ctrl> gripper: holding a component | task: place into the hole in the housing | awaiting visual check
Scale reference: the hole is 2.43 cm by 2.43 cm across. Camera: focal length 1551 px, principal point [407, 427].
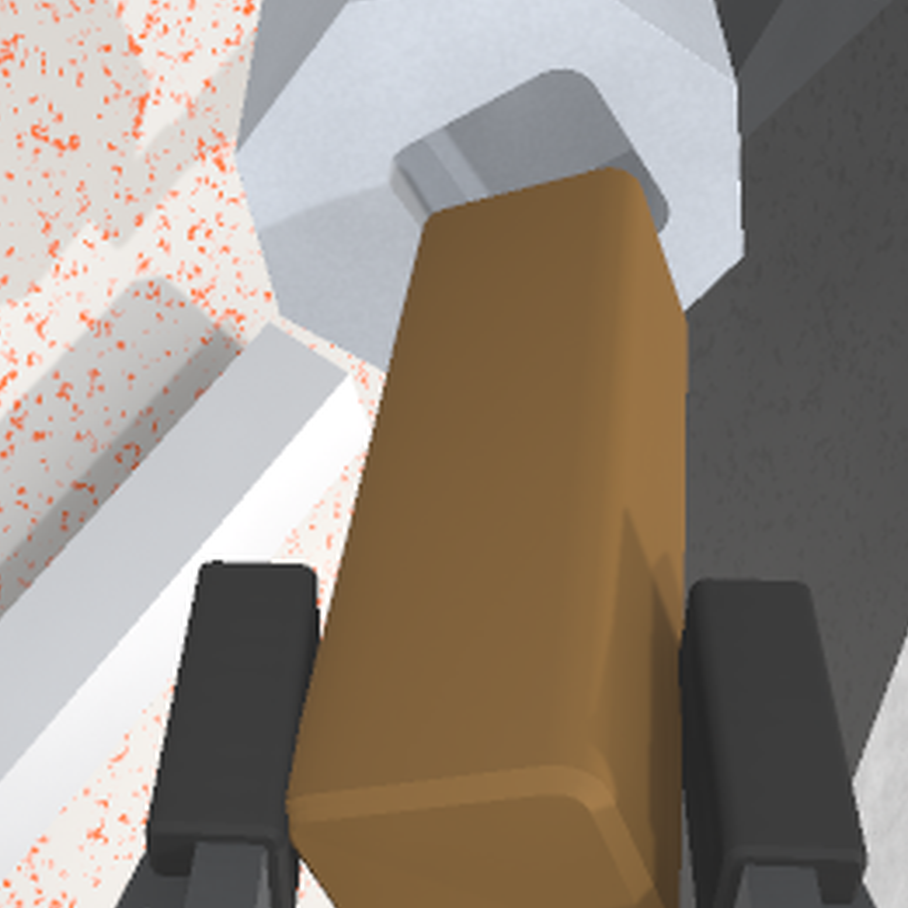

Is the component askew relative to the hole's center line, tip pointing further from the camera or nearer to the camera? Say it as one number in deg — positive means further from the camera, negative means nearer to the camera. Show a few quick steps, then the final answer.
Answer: Tip at [556, 274]
50 mm back along its center line: [510, 646]
If it were straight, that would be at [592, 667]
The difference has a component of 21.4 px nearer to the camera
At about 8.3 px/mm, that's 21.4 / 8.3 = 2.6 mm
Its tail end leans asin(2.6 / 50) = 3° that way, so its tip points further from the camera
So: 3

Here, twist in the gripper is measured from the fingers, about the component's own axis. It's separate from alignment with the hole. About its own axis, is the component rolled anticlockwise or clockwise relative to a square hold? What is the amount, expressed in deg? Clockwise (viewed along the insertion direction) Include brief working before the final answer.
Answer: Across its tip, its midline runs from [463, 296] to [653, 252]
Square in the fingers, that would run from [458, 266] to [656, 283]
So it's rolled about 22° anticlockwise
So: 22° anticlockwise

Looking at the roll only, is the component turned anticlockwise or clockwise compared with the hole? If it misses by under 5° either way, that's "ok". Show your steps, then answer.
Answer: Across its tip, its midline runs from [463, 296] to [653, 252]
Matched to the hole, that would run from [471, 310] to [645, 236]
So it's rolled about 11° clockwise
So: clockwise

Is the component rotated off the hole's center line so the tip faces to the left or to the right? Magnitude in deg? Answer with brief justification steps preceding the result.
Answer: Tip at [556, 274]
50 mm back along its center line: [510, 646]
If it were straight, that would be at [592, 667]
The difference has a component of 79.4 px to the left
At about 13.09 px/mm, that's 79.4 / 13.09 = 6.1 mm
Its tail end leans asin(6.1 / 50) = 7° that way, so its tip points to the right
So: 7° right

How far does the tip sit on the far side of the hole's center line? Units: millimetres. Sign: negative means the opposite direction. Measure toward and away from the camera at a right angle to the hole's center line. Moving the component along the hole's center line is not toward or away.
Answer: 0.6

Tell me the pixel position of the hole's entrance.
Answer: [529, 195]

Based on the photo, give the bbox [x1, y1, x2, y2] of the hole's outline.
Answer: [372, 54, 682, 317]

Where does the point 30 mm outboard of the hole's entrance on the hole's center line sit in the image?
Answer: [543, 378]

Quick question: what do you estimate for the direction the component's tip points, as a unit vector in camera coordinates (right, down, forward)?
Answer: [0.14, -0.64, 0.75]

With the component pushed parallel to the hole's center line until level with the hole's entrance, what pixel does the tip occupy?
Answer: [549, 198]
